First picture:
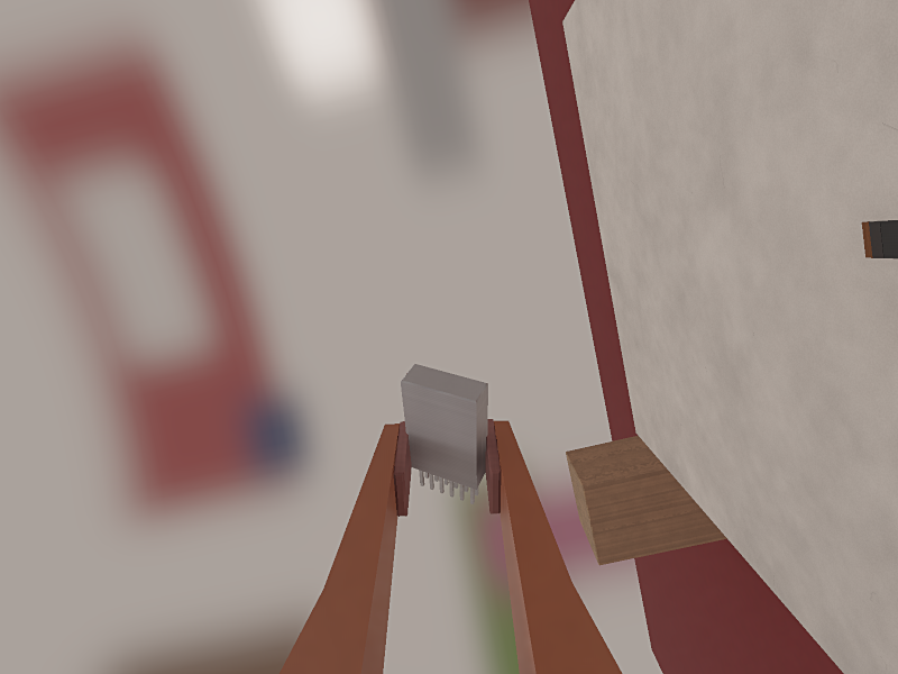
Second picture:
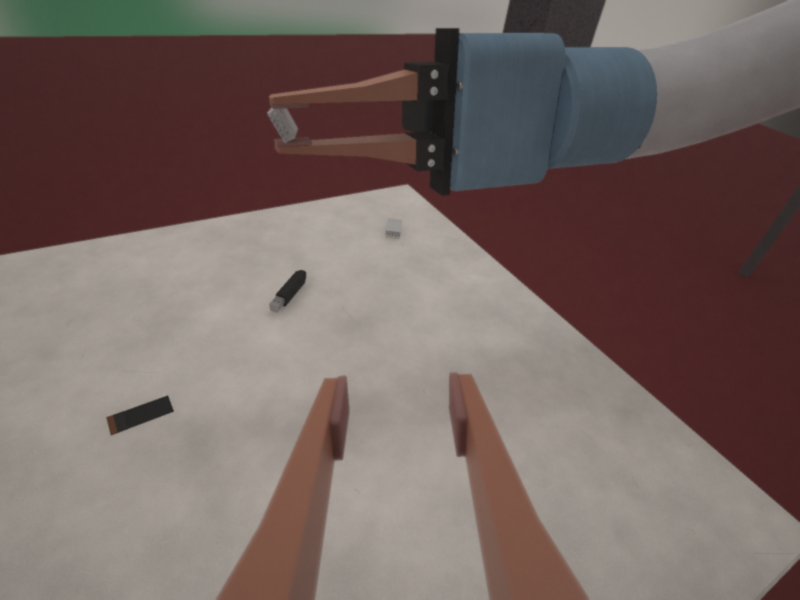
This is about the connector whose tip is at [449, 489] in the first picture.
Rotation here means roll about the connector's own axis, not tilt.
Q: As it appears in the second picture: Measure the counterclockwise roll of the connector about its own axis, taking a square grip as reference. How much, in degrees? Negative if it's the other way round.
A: +25.1
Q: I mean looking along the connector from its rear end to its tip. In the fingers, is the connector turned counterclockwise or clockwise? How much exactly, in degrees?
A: clockwise, 25.1 deg
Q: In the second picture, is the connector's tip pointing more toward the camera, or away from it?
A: toward
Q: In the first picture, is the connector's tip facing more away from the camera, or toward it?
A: away
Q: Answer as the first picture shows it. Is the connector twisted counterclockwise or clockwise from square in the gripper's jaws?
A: clockwise
